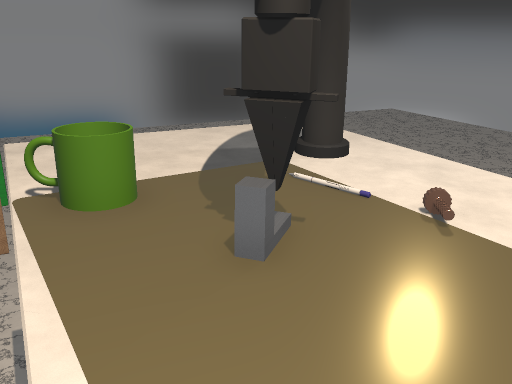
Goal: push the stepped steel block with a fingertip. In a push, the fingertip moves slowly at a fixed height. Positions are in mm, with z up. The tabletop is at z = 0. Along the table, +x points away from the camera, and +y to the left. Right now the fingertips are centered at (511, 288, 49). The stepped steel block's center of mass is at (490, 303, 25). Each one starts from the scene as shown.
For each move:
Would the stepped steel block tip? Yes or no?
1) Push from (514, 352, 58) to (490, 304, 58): Yes
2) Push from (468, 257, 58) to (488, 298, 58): Yes
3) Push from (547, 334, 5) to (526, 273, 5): No
